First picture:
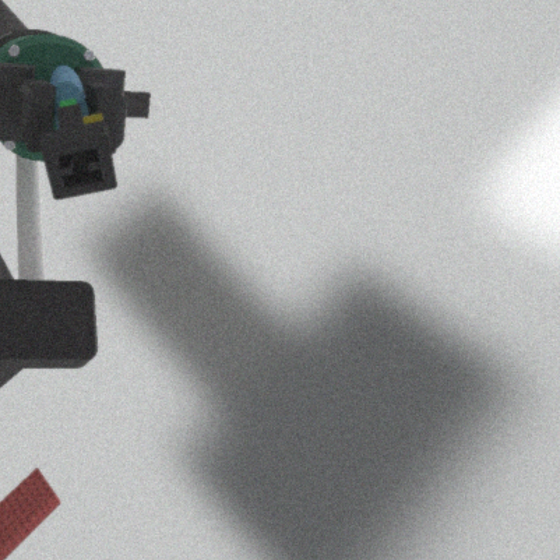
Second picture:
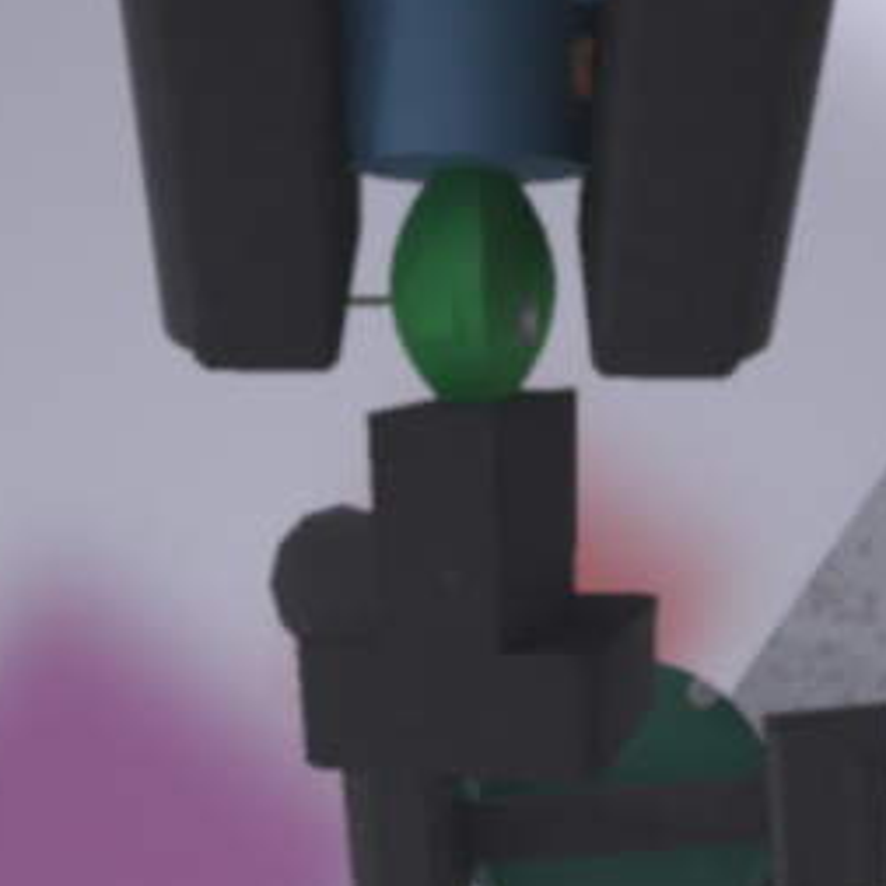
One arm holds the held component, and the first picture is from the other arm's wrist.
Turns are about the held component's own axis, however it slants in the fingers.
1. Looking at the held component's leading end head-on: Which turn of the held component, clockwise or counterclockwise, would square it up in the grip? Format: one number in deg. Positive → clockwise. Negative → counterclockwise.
18
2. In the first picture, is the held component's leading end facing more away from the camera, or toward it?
Toward
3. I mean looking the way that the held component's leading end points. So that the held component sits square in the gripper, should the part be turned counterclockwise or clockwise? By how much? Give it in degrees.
Counterclockwise, 18 deg
